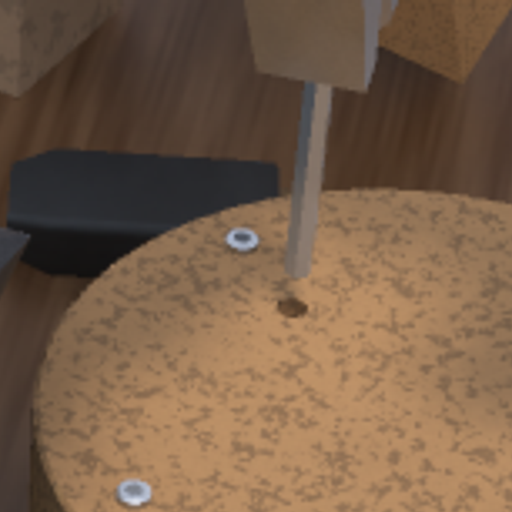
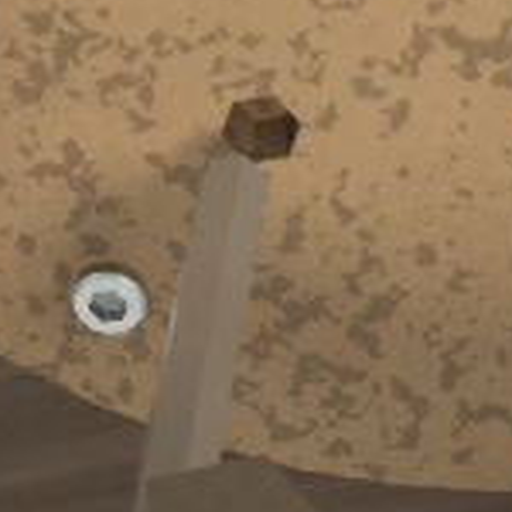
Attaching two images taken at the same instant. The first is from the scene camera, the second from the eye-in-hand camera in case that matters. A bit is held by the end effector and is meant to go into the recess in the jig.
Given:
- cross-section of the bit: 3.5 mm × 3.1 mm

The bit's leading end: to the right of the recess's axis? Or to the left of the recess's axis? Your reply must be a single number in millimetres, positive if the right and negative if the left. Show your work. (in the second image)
Tip at (233, 181), recess at (261, 129)
Gap along the axis ≈ 4.6 mm
Pushed straight in, it lands at (243, 132)
Its miss has a component of 17.2 px to the left
Scale that way ≈ 19.74 px/mm
Offset = 17.2 / 19.74 = 0.9 mm
Answer: -0.9
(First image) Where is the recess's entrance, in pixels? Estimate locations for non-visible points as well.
(291, 307)
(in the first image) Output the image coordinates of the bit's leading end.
(297, 271)
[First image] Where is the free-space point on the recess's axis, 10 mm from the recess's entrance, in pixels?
(299, 239)
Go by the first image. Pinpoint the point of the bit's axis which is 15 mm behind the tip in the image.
(309, 166)
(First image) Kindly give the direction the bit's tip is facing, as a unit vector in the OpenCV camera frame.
[-0.07, 0.68, 0.73]
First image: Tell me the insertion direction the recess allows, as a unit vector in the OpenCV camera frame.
[-0.07, 0.68, 0.73]
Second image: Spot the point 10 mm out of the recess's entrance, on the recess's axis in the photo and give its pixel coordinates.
(240, 240)
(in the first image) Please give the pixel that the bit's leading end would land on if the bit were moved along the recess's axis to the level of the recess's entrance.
(293, 303)
